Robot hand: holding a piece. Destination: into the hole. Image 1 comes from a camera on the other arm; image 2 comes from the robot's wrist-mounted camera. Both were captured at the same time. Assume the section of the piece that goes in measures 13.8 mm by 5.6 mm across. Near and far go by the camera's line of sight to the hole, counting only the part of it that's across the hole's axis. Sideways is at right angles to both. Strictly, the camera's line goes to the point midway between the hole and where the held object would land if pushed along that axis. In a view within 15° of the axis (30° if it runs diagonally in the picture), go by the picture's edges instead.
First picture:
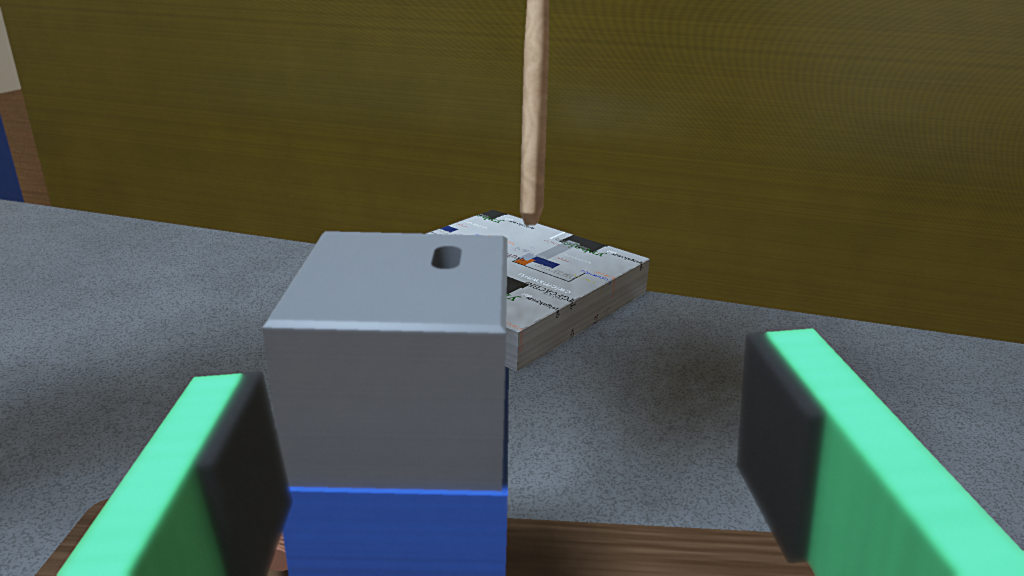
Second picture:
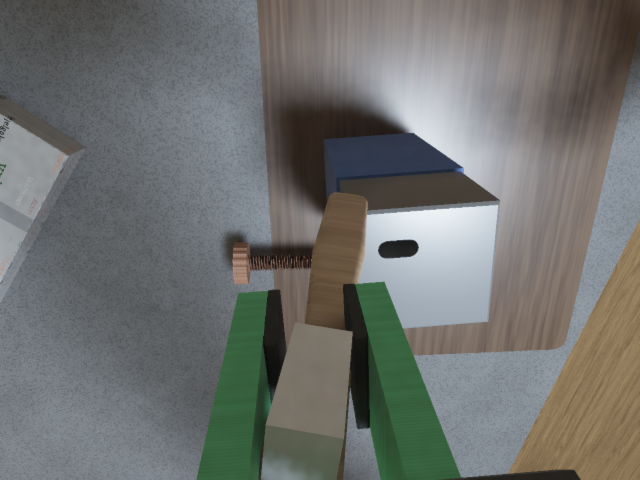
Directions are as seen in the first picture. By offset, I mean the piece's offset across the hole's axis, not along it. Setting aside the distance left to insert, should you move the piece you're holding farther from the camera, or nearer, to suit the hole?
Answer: Nearer
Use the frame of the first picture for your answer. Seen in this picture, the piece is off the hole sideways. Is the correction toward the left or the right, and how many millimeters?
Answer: Toward the left, 23.3 mm
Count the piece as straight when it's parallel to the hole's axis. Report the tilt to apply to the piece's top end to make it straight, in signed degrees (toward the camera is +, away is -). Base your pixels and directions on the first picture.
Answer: +9°
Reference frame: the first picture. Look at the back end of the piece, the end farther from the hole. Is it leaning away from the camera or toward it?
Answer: Away
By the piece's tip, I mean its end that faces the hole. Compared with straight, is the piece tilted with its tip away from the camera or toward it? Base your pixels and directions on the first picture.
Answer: It's tilted with its tip toward the camera.
